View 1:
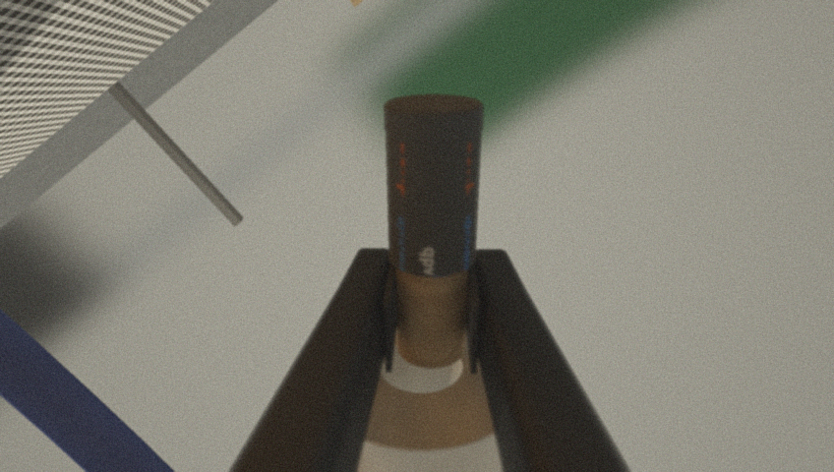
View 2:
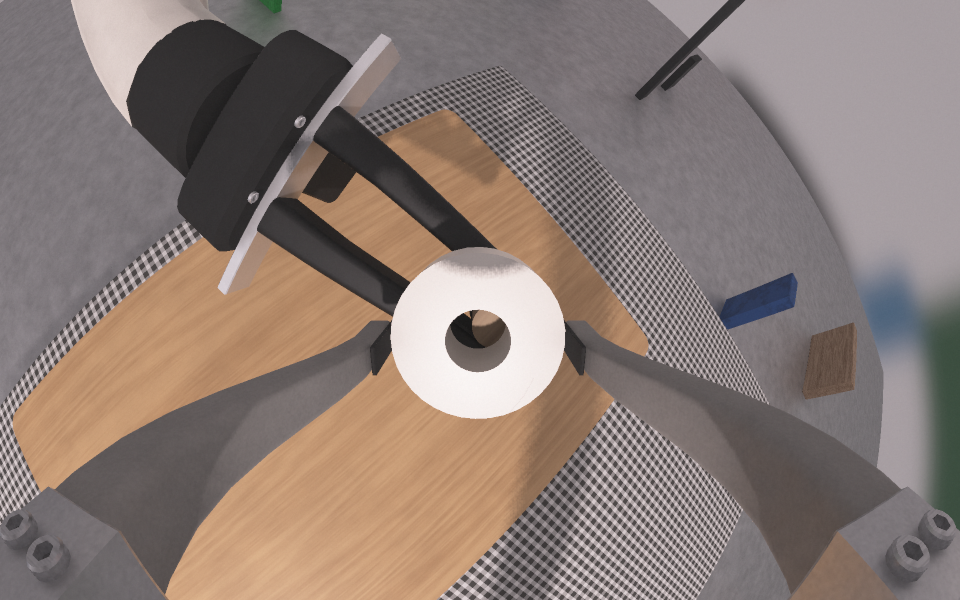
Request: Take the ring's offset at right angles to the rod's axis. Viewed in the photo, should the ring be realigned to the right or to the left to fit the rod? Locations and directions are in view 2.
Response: Right

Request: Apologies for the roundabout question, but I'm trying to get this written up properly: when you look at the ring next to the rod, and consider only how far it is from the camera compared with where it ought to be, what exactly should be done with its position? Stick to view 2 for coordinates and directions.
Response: Move it farther from the camera

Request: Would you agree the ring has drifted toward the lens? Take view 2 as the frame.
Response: Yes

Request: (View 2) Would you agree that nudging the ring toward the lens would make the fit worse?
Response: Yes
